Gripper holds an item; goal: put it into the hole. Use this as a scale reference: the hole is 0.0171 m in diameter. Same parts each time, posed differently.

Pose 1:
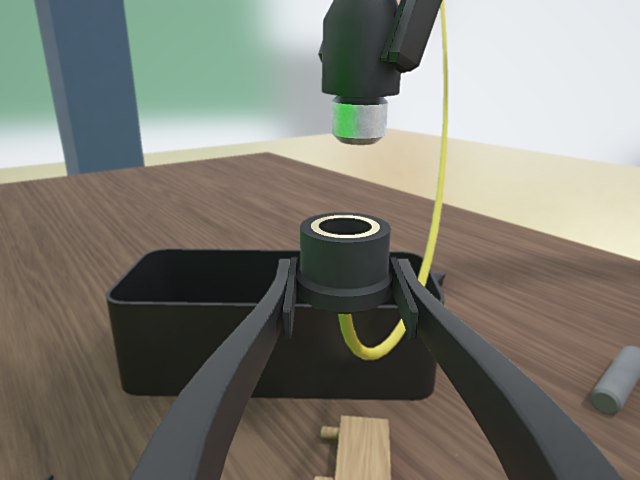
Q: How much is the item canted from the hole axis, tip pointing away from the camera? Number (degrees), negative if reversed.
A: +3
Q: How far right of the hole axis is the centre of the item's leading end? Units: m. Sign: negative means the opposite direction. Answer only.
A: +0.0033
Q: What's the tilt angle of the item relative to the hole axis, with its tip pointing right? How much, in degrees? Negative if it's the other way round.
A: -1
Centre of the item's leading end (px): (357, 141)

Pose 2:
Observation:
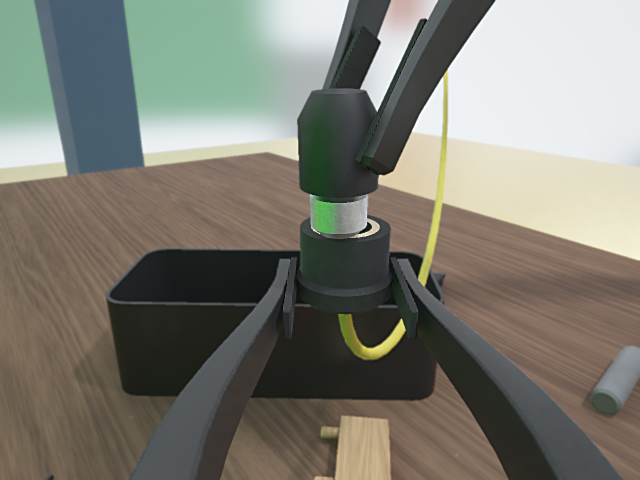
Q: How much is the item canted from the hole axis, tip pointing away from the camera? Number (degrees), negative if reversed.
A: +2
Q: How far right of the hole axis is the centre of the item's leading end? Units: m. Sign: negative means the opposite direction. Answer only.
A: -0.0020
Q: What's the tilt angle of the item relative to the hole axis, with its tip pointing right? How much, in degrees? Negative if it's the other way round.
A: +1
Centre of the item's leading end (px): (338, 231)

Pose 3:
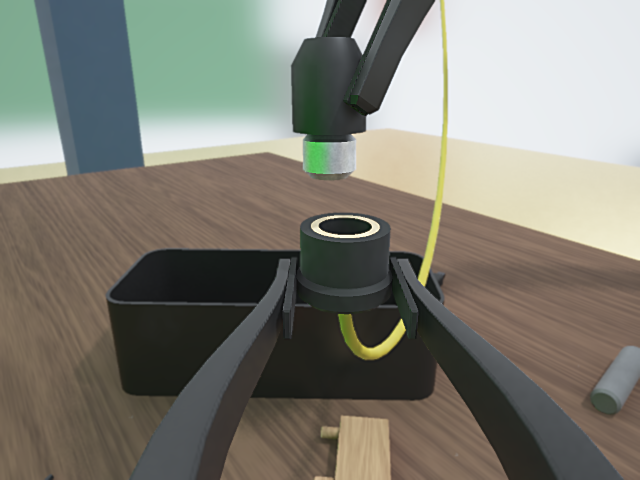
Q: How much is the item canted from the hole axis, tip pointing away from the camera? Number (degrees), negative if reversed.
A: -2
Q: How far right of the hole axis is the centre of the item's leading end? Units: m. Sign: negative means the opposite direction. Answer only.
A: -0.0052
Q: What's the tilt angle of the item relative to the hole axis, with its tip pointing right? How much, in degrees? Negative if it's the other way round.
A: +1
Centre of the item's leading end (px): (329, 176)

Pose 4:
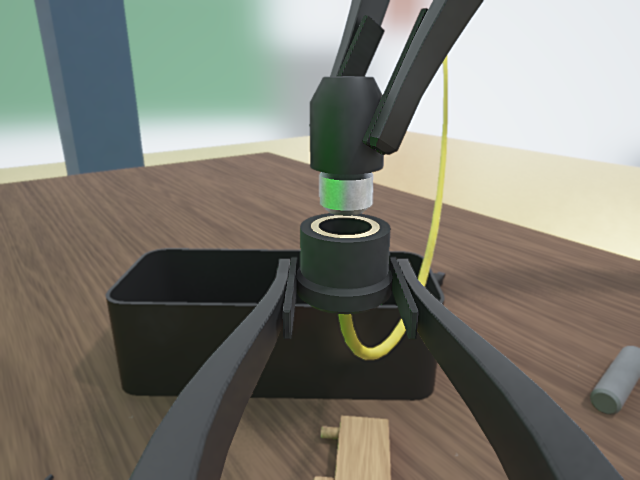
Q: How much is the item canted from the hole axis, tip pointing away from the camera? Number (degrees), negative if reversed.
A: 0
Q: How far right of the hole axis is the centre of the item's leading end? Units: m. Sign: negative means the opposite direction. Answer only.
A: +0.0001
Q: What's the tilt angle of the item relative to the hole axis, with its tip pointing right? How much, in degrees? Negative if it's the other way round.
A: 0
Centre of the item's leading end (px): (345, 210)

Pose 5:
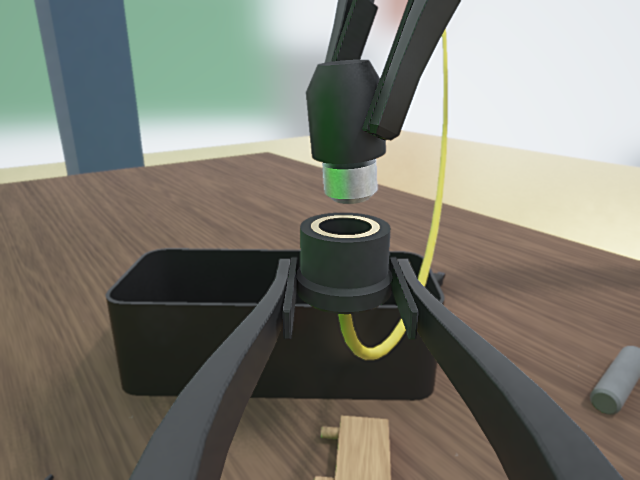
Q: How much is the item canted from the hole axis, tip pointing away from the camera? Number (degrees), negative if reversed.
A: +4
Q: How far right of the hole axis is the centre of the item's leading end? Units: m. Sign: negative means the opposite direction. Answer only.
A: +0.0017
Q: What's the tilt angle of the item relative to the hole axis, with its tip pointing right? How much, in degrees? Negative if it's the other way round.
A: +5
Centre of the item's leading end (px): (351, 197)

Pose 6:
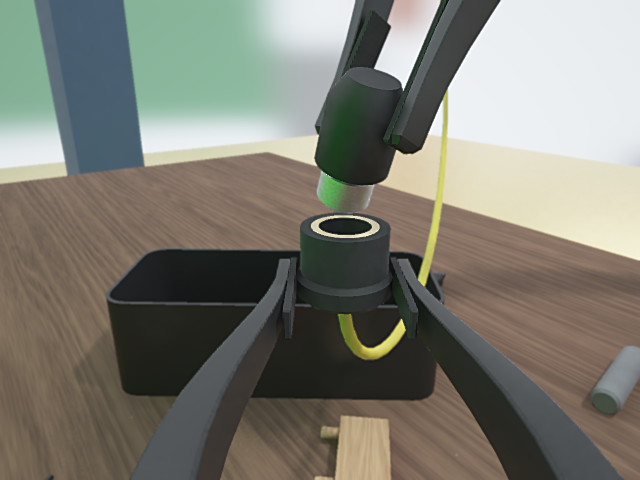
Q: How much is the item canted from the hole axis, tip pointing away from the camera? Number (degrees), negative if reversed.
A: +17
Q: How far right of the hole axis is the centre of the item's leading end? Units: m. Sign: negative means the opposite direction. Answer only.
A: -0.0014
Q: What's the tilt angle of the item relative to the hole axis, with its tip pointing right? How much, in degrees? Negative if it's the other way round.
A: -12
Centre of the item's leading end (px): (341, 202)
